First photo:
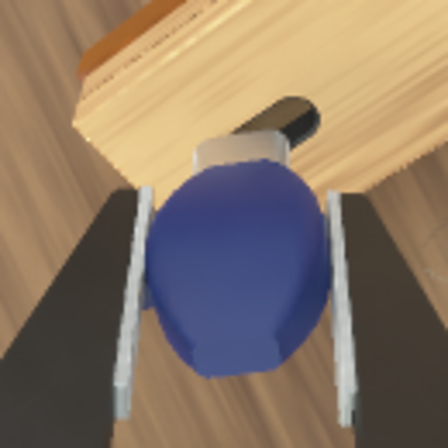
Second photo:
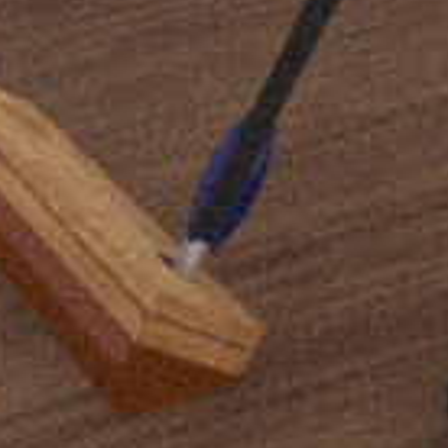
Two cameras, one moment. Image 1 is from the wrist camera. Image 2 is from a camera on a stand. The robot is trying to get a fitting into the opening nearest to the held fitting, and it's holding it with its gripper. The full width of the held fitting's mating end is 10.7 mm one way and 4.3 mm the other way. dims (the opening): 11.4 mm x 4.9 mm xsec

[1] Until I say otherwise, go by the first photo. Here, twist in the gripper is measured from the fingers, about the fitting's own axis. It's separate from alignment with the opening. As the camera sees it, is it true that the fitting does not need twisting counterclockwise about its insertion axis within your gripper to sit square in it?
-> Yes
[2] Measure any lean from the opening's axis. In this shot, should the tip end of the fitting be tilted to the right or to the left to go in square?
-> It should be tilted to the right.
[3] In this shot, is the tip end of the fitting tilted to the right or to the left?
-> It's tilted to the left.
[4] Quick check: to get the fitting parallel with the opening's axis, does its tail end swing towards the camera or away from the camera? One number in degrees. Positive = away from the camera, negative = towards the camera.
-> 1
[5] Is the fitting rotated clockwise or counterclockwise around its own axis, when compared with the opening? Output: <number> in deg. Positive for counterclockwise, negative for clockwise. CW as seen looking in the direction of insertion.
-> -29
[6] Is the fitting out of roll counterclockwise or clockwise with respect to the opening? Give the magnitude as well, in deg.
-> 29° clockwise
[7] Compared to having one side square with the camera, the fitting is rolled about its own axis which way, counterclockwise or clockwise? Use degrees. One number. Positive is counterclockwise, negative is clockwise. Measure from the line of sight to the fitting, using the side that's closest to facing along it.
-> 11
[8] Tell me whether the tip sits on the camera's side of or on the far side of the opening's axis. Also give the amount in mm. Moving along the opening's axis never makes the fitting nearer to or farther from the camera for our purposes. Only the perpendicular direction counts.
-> 1.8 mm to the far side
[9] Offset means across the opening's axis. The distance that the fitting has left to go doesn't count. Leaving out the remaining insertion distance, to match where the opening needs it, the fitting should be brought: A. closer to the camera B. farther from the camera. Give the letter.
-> A
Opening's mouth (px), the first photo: (270, 135)
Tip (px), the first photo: (241, 149)
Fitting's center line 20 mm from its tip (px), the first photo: (239, 253)
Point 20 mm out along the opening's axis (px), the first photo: (265, 241)
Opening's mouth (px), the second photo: (176, 268)
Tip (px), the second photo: (183, 274)
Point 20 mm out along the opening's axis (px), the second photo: (223, 182)
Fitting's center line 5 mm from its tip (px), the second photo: (194, 252)
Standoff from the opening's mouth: 0.3 mm
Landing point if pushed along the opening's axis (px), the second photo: (182, 275)
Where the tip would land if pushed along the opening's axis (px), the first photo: (241, 147)
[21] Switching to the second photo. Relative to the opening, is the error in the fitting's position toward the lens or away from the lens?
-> Toward the lens
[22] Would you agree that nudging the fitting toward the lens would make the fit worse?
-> Yes
